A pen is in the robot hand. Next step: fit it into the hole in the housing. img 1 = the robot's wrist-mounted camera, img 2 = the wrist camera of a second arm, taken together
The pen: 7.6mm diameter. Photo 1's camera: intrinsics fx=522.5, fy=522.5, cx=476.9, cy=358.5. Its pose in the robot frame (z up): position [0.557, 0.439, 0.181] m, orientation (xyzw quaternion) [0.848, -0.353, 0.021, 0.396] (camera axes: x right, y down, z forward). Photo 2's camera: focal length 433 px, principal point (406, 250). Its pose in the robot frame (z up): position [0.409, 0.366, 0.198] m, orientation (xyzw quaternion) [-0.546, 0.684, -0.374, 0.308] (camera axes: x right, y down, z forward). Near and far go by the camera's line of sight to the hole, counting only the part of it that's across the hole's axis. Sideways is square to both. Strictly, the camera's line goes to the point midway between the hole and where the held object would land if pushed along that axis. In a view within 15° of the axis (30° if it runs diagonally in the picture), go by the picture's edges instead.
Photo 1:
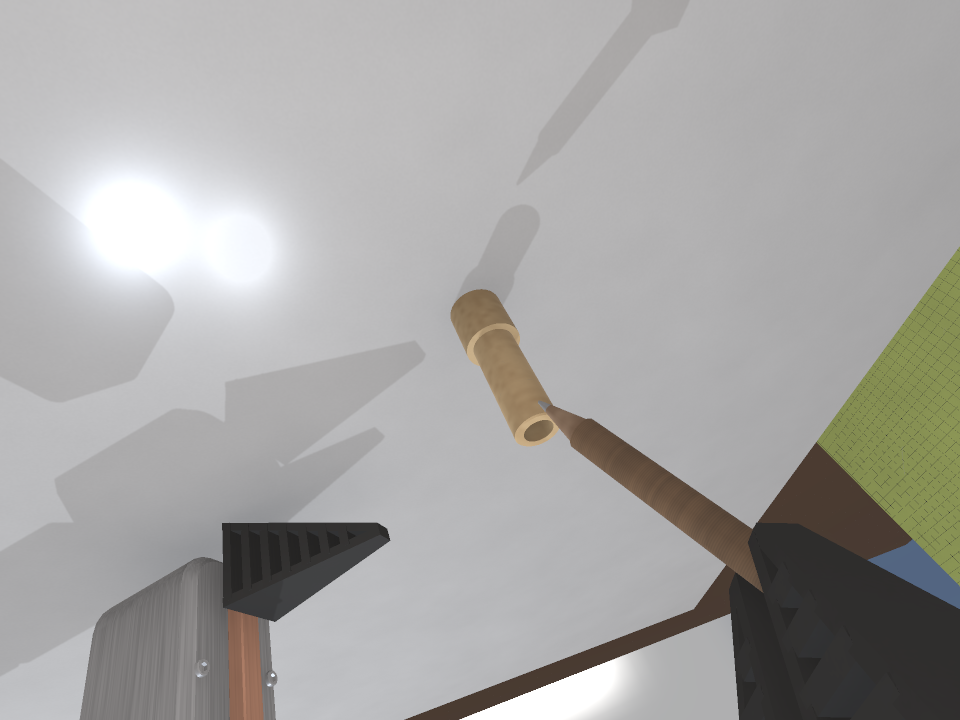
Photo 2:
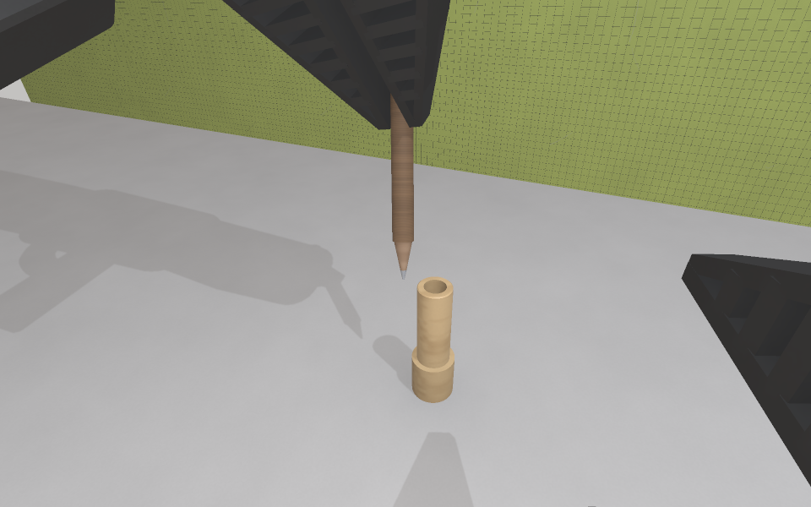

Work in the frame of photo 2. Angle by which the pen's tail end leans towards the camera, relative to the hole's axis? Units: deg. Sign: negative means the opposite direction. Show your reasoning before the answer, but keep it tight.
If it were straight, the pen would be seen about 54° from end-on
It's seen about 75° from end-on
Its tail end leans 75 - 54 = 21° farther from the camera, so its leading end points closer to the camera
=> -21
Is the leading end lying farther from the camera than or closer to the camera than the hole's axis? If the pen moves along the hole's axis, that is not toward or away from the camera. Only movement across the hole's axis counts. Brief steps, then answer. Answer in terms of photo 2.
Photo 2: leading end at (403, 279), hole at (435, 286)
Photo 1: leading end at (538, 401), hole at (538, 430)
Let g be the gap along the axis, d the offset away from photo 2's camera, and s the offset to the right in photo 2
s ≈ -11.2 mm
In photo 2 it looks 2.2 mm out along the axis: 0.8 g + 0.6 d + 0.03 s = 2.2
In photo 1 it looks 3.2 mm across the axis (right is positive): 1.0 d + 0.04 s = 3.2
Solving: g = 0.4 mm, d = 3.6 mm
=> farther
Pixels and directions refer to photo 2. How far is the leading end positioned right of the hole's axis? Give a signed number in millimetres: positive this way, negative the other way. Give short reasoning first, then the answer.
Leading end at (403, 279), hole at (435, 286)
Gap along the axis ≈ 0.3 mm
Pushed straight in, it lands at (403, 280)
Its miss has a component of 31.7 px left
Scale that way ≈ 2.84 px/mm
Offset = 31.7 / 2.84 = 11.2 mm
=> -11.2
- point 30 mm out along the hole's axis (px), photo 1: (594, 536)
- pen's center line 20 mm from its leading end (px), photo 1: (603, 448)
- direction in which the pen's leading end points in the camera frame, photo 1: [-0.60, -0.44, 0.67]
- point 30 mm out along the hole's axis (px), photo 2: (437, 209)
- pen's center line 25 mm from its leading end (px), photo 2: (402, 209)
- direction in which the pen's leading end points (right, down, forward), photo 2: [0.01, 0.98, 0.20]
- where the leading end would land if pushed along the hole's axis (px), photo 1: (538, 400)
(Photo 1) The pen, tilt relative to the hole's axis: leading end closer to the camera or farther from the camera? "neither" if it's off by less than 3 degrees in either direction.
neither
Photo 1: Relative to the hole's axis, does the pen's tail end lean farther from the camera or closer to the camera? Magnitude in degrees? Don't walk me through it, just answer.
1 degree closer
